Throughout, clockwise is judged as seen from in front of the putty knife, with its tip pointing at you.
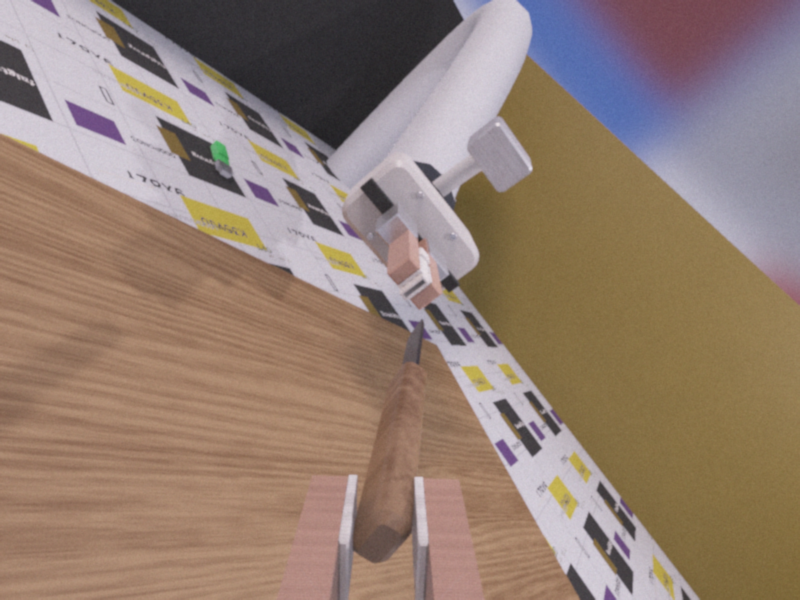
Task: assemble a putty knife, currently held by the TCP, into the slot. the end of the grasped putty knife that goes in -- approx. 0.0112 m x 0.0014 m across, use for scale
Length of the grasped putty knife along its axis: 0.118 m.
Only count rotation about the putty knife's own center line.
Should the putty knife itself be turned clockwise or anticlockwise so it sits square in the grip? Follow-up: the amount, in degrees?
31.4° clockwise
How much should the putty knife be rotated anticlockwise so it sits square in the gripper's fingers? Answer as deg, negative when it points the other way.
-31.4
